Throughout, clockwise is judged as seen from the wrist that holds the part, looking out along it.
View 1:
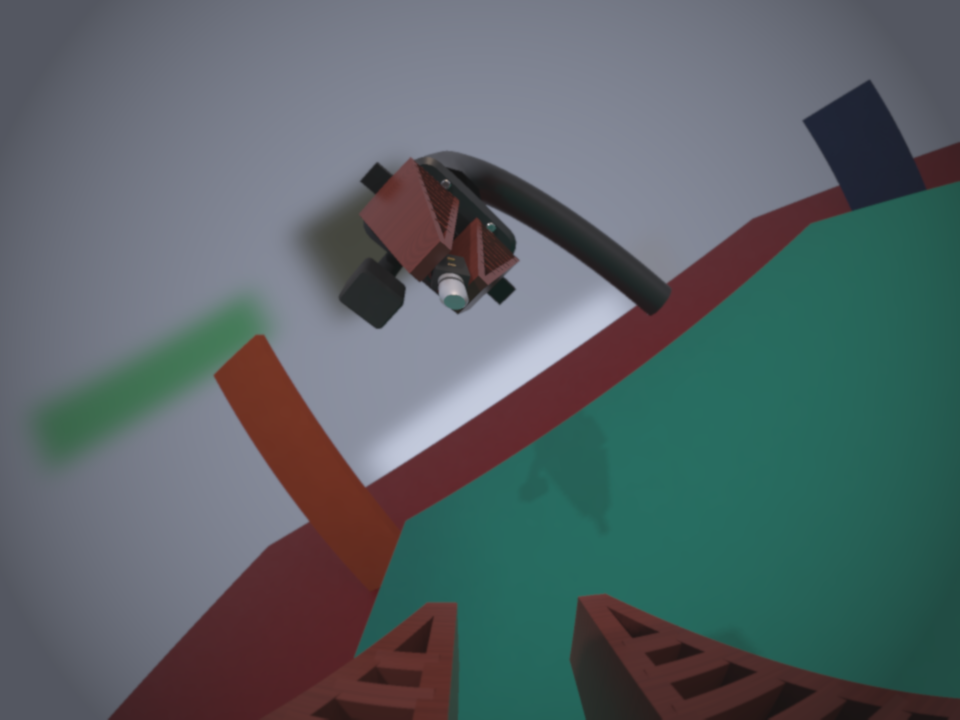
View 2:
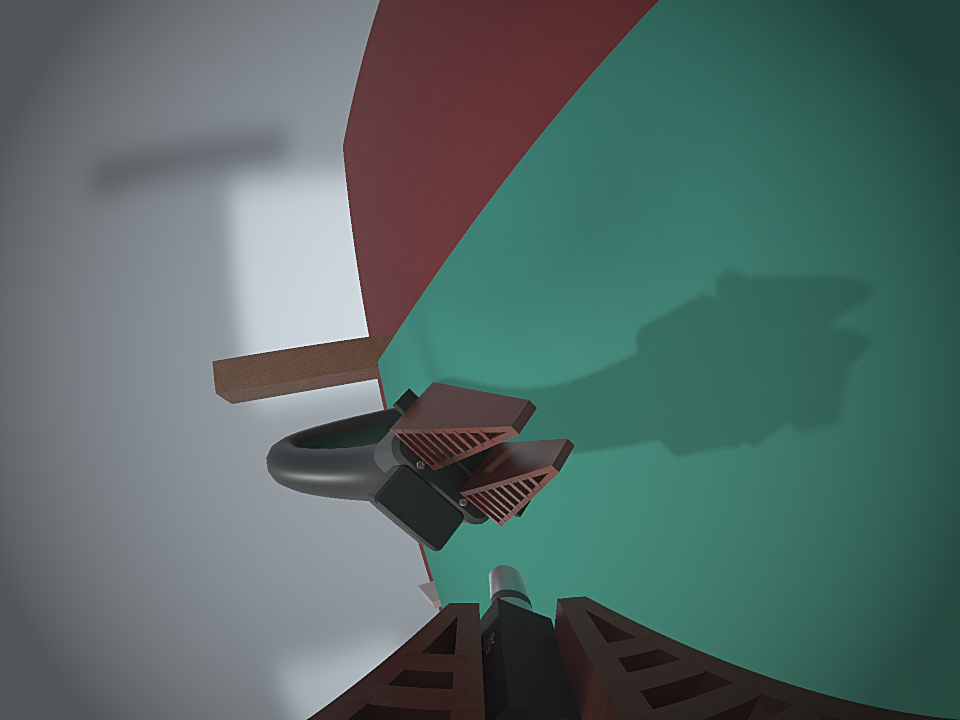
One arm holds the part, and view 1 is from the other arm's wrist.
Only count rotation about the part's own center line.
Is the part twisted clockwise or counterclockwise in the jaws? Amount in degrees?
30° clockwise
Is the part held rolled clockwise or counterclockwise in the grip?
Clockwise
